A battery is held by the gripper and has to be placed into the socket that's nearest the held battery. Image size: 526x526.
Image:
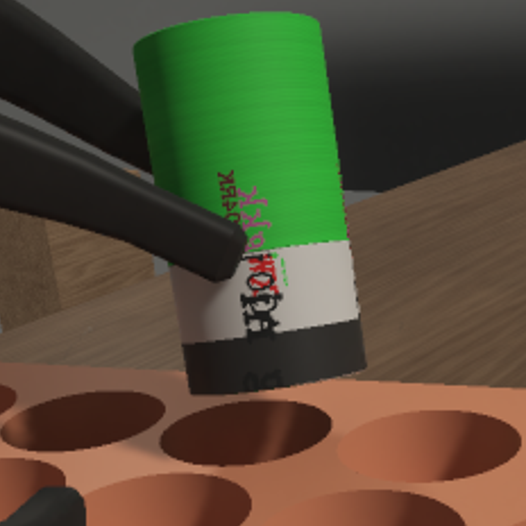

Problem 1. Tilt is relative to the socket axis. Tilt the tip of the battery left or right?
Left
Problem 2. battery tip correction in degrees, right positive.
-2
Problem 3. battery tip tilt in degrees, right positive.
2
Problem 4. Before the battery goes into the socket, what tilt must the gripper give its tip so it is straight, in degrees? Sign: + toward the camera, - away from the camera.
-15°
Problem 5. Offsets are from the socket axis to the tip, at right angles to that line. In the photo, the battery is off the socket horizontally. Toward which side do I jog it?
The left side
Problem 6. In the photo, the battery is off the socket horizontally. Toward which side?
The right side
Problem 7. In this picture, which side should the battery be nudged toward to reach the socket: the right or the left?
It should be nudged toward the left.
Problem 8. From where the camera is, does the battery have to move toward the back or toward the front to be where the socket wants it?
back
